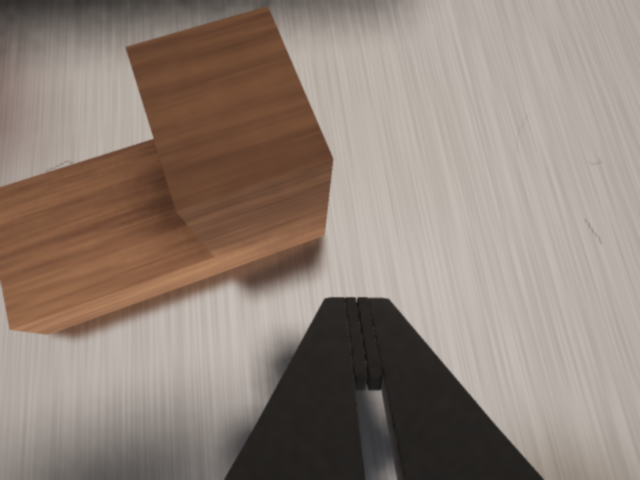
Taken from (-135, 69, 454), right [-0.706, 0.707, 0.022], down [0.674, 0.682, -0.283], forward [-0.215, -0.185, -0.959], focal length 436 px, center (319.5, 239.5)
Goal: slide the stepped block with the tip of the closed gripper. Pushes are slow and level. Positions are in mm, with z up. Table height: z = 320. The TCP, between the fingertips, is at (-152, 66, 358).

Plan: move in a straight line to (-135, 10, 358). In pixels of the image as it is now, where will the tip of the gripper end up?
(135, 185)

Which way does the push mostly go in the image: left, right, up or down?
left

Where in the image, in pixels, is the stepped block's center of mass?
(194, 186)

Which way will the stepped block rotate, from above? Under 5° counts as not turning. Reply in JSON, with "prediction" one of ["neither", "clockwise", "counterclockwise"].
{"prediction": "clockwise"}

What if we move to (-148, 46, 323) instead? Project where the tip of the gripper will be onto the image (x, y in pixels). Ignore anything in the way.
(287, 283)

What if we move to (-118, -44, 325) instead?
(27, 148)
